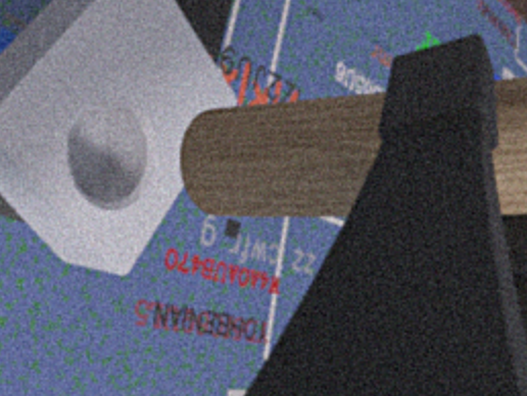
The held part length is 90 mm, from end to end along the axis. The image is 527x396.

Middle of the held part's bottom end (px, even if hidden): [211, 162]
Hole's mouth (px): [113, 152]
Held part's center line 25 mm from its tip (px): [292, 159]
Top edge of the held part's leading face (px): [210, 117]
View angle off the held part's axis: 47°
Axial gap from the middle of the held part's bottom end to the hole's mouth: 48.0 mm
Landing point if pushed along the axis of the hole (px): [96, 156]

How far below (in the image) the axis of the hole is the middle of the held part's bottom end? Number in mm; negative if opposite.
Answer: 1.6

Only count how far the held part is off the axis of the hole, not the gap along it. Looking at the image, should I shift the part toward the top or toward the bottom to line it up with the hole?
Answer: Shift it toward the top of the image.

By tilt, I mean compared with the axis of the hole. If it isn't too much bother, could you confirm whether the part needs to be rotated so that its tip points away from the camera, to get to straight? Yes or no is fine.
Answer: Yes

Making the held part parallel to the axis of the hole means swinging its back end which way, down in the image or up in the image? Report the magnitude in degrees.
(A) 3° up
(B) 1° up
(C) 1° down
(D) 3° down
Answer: D

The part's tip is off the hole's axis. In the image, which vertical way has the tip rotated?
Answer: Down

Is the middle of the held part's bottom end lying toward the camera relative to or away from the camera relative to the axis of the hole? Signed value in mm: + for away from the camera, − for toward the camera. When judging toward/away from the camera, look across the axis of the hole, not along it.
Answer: -6.3

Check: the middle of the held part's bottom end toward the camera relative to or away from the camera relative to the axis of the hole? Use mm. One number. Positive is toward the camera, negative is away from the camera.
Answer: 6.3
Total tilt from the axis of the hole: 3°
